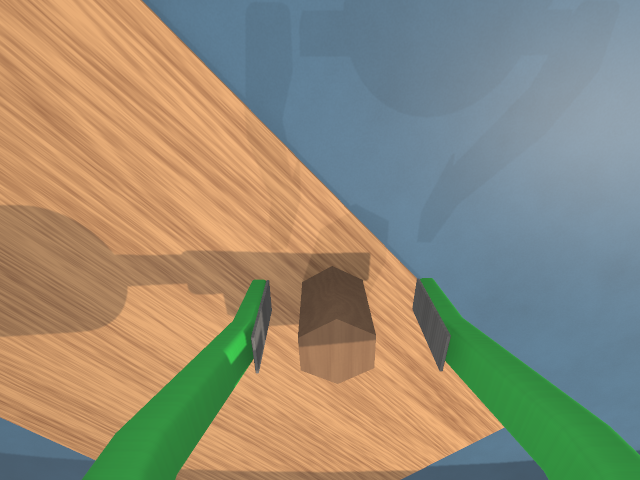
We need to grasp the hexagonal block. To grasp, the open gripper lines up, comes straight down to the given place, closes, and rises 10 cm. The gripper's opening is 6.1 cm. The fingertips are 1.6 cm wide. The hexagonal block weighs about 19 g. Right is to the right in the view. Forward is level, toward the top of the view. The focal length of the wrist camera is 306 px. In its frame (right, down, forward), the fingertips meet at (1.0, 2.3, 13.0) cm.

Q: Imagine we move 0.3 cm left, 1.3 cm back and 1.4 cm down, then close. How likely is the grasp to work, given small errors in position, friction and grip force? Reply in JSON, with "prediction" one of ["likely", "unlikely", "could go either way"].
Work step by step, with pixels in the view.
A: Open fingertips: (269, 300) and (395, 299)
Their height above the table: 1.0 cm
Way in: clear.
The fingers overlap it by 3.0 cm from their tips.
Width at the pads: 3.0 cm
Once gripped, the pads press on it head-on.
Weight: about 19 g
Center of mass: (334, 320), 0.5 cm horizontally from the middle of where it's gripped
The pads can hold that.
Answer: {"prediction": "likely"}

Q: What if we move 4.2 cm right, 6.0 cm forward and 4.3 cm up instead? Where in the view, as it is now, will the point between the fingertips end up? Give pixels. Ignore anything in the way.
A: (560, 180)

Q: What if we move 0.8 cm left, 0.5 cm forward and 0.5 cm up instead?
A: (325, 293)

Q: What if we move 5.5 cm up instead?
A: (358, 420)
